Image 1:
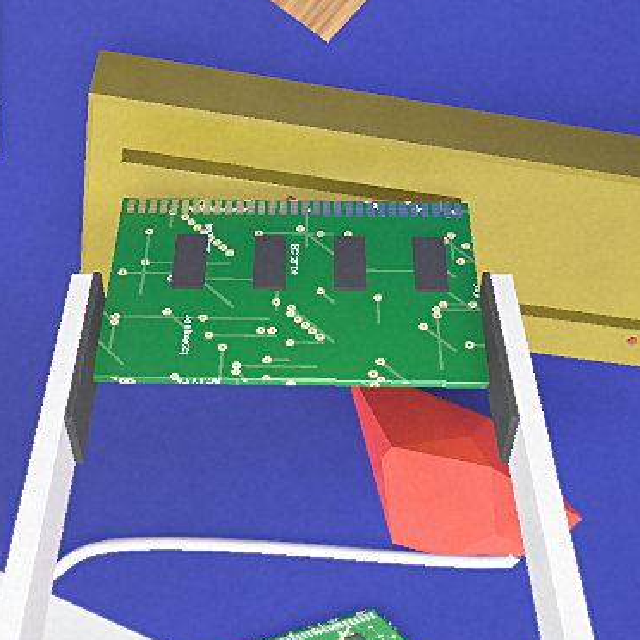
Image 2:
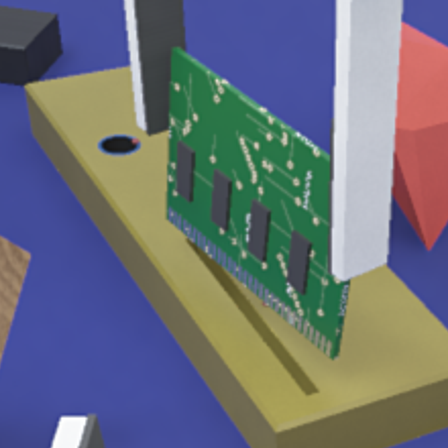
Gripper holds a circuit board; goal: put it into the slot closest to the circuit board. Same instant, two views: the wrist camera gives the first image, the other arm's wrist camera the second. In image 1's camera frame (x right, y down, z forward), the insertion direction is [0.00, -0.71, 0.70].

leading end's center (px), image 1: [295, 202]
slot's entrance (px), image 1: [295, 181]
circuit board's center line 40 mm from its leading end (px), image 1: [290, 378]
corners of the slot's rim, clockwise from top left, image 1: [123, 149], [462, 199], [457, 211], [122, 162]
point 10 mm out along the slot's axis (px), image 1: [295, 214]
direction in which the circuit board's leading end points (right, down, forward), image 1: [0.02, -0.79, 0.61]
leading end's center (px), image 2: [246, 285]
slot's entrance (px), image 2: [247, 309]
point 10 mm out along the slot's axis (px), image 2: [246, 271]
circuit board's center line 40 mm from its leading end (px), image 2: [262, 113]
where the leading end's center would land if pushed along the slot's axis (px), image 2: [247, 309]
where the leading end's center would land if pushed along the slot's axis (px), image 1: [295, 181]
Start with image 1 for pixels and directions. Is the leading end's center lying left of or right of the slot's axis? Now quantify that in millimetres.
0 mm
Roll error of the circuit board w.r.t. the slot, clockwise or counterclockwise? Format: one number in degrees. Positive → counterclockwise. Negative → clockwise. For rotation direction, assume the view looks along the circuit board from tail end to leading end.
10
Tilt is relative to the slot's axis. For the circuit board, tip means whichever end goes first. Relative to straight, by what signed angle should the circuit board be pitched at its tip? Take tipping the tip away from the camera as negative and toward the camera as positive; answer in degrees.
-7°
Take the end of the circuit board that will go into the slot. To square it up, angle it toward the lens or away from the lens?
Away from the lens
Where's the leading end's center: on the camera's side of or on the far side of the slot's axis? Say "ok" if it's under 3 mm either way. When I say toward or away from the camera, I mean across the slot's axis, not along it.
ok
